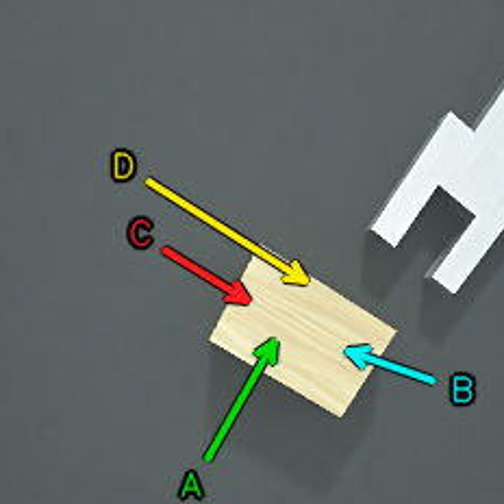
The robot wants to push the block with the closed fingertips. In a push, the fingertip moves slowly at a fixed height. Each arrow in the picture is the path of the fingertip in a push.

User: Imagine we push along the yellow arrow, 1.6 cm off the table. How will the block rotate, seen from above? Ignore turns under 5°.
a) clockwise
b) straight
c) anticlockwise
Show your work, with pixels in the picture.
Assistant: The push goes from (149, 181) to (304, 280).
In the picture, it goes mostly right.
The center of mass is at (299, 333).
The push's line passes above the center of mass.
Pushing right, above the center of mass, turns it clockwise.
Answer: a
